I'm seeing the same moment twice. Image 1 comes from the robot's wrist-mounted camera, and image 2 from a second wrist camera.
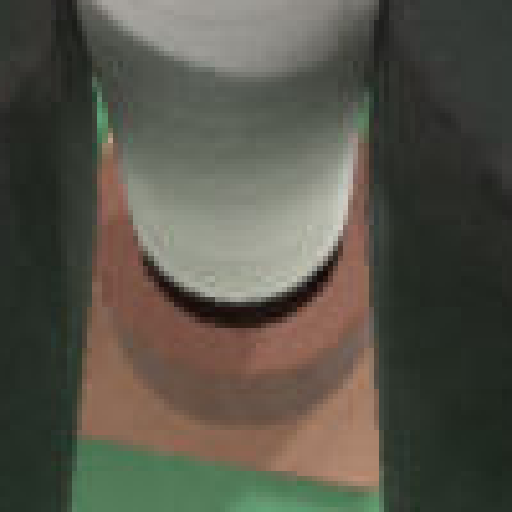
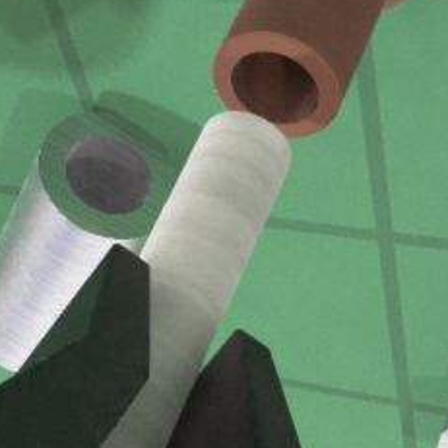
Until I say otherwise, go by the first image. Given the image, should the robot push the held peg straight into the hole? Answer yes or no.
Yes. It's lined up and straight, so push it straight in.
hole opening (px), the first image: (240, 224)
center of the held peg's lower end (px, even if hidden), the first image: (239, 196)
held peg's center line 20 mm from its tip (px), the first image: (235, 127)
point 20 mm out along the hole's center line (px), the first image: (237, 163)
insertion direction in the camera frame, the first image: [0.00, 0.22, 0.98]
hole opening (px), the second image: (274, 88)
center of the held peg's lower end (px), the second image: (250, 140)
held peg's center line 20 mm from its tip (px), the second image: (198, 250)
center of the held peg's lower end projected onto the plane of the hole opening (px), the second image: (274, 88)
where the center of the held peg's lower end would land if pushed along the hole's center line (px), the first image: (240, 226)
